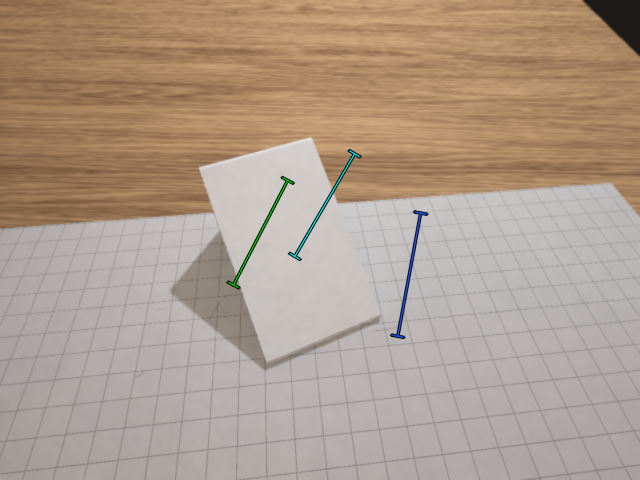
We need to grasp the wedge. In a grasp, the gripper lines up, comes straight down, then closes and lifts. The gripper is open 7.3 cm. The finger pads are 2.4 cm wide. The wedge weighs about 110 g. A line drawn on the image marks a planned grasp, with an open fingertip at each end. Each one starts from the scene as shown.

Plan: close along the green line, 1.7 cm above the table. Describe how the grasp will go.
A finger hits the wedge on the way in.

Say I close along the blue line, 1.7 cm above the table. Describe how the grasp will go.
The fingers miss it, and close on air.
